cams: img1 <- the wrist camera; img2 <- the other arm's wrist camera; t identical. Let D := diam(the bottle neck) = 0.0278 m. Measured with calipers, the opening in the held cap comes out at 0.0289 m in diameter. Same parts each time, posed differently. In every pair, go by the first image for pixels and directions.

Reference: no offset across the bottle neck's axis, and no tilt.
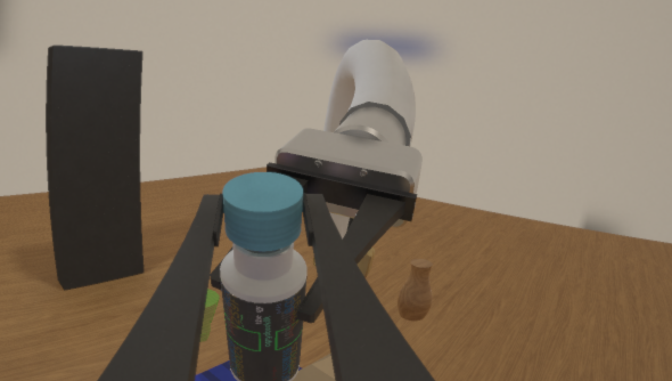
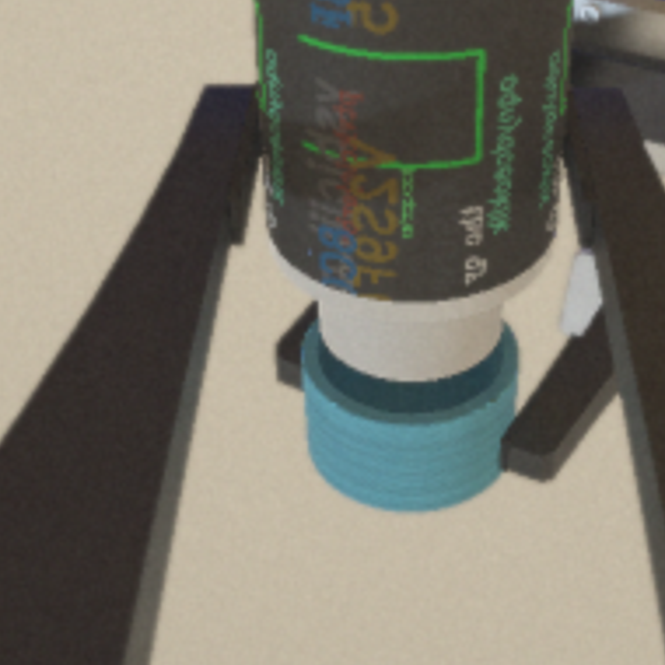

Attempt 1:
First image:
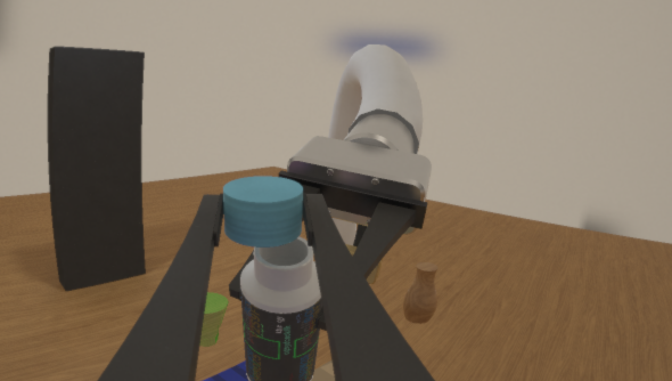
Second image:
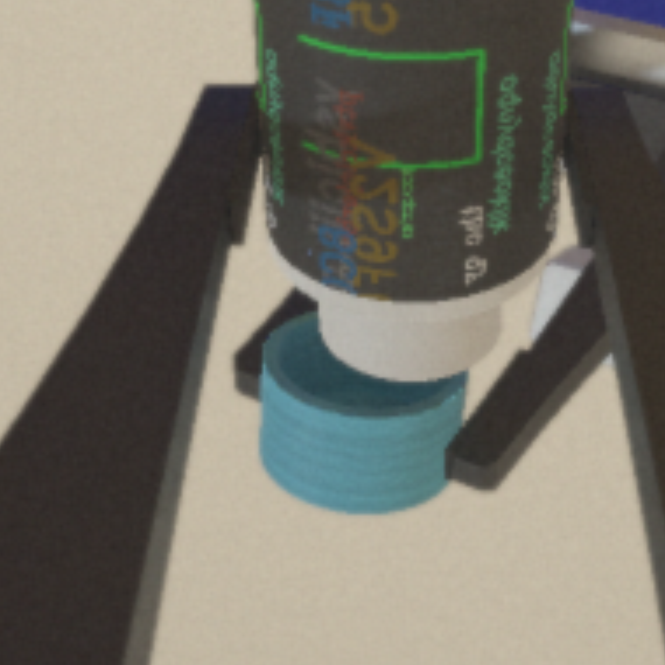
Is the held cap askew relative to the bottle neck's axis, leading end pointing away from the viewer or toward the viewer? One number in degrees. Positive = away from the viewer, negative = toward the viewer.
-10
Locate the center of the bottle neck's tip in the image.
(283, 250)
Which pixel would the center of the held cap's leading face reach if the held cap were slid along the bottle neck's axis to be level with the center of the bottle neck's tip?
(263, 253)

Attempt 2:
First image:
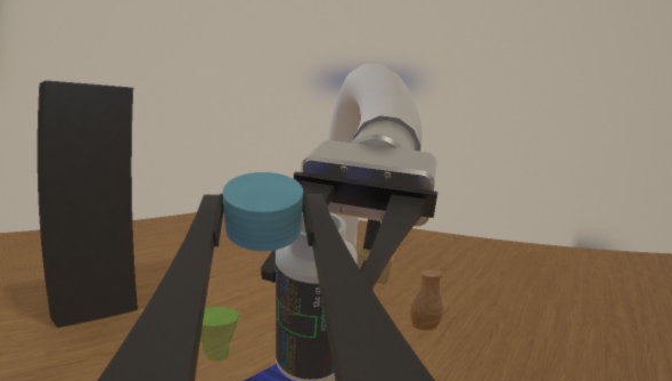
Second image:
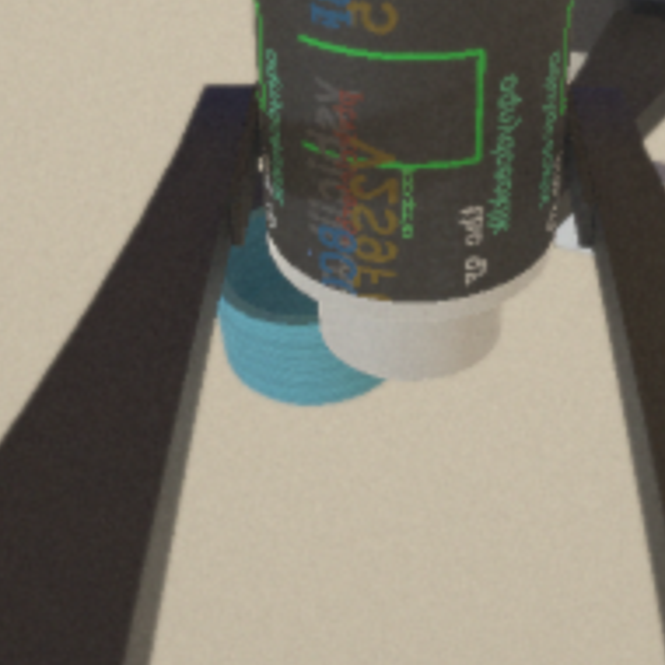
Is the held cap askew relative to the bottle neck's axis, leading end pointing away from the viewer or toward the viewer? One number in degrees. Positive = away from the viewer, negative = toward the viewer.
5
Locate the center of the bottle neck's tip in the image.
(317, 223)
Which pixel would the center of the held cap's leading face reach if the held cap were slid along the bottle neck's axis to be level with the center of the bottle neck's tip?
(263, 239)

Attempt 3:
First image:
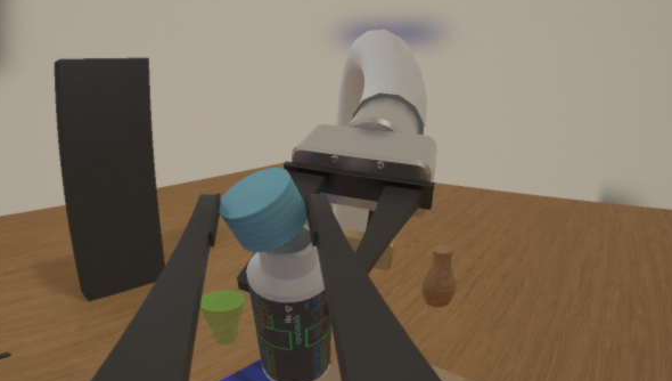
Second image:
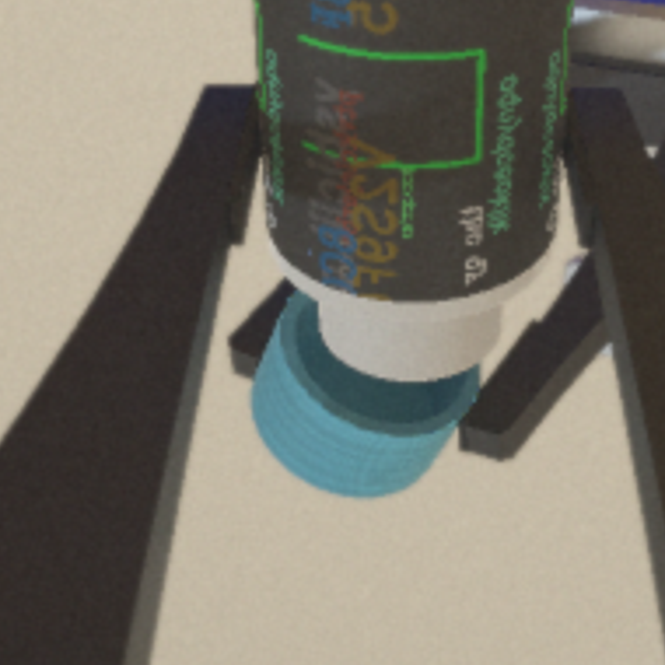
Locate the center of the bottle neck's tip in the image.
(287, 238)
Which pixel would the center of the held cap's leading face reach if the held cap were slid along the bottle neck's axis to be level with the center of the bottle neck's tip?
(274, 241)
